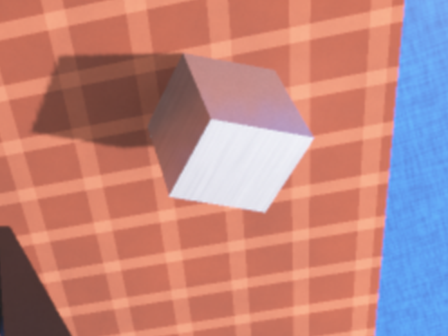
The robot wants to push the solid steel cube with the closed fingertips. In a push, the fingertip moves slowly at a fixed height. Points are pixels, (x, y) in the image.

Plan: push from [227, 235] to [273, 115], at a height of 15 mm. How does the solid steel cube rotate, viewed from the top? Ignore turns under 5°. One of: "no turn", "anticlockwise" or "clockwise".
anticlockwise
